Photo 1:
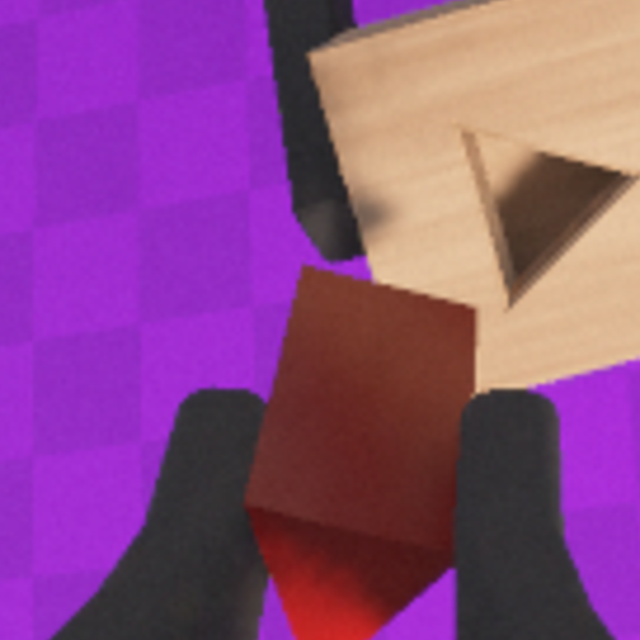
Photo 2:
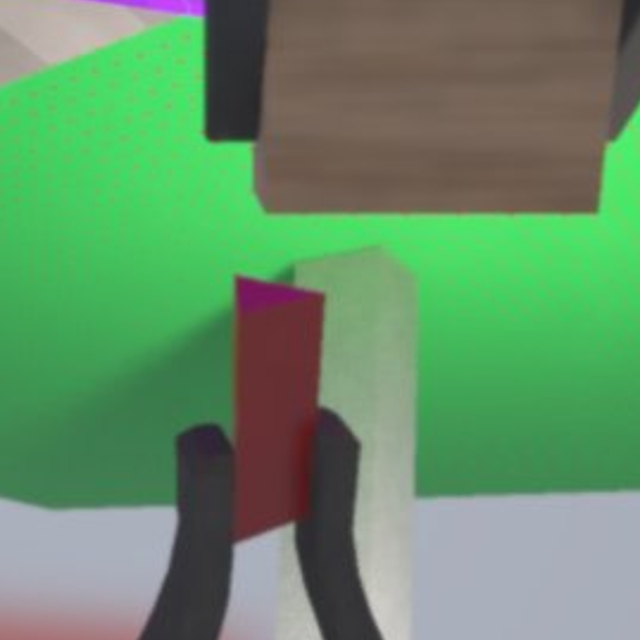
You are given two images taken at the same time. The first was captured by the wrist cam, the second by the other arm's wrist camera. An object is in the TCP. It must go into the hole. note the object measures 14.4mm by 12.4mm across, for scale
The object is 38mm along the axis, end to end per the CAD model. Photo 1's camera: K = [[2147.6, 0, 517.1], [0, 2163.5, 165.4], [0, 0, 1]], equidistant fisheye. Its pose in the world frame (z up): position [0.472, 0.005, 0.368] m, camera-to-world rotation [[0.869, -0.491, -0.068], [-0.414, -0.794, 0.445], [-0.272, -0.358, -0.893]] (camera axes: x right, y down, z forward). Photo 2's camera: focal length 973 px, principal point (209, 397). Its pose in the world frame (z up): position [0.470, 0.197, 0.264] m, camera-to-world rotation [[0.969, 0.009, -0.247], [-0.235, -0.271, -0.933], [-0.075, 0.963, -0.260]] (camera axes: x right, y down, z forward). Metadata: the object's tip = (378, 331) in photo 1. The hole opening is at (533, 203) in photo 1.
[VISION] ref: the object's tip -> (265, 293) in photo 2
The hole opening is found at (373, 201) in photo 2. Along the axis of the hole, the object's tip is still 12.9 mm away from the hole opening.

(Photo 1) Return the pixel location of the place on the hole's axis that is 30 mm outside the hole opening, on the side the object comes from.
(507, 270)

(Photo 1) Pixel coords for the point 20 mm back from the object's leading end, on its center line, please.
(360, 451)

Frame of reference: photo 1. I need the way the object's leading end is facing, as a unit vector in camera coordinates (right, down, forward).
[0.01, -0.35, 0.94]

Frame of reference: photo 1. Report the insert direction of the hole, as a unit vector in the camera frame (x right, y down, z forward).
[0.07, -0.14, 0.99]

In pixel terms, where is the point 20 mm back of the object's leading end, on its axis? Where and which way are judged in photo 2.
(261, 418)

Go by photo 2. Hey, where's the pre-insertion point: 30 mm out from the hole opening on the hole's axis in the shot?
(363, 422)

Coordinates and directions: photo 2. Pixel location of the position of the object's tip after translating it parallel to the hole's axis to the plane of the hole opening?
(267, 198)

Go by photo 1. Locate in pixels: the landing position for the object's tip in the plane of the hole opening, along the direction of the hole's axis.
(397, 298)

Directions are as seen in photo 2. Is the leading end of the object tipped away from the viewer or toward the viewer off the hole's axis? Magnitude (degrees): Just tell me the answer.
Toward, 13.0 degrees

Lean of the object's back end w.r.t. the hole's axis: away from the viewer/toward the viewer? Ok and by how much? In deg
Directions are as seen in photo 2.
Away, 13.0 degrees

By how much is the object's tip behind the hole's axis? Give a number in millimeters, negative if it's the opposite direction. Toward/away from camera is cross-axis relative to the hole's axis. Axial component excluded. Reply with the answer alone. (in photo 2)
3.3

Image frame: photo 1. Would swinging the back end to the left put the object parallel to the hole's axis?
Yes
